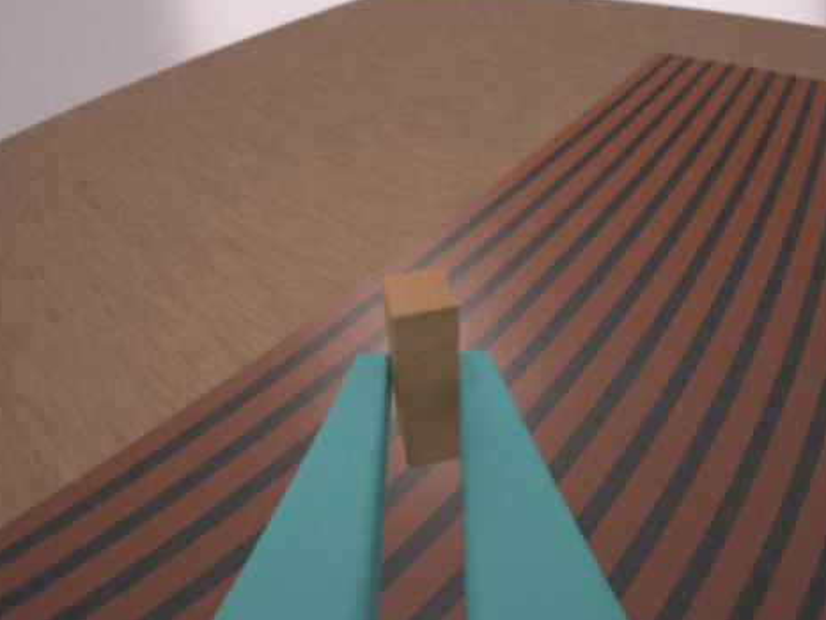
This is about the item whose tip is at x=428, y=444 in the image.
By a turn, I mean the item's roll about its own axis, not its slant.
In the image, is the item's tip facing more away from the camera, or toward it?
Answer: Away
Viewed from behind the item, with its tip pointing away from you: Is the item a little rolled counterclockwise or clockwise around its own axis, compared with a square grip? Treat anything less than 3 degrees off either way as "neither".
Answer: Counterclockwise
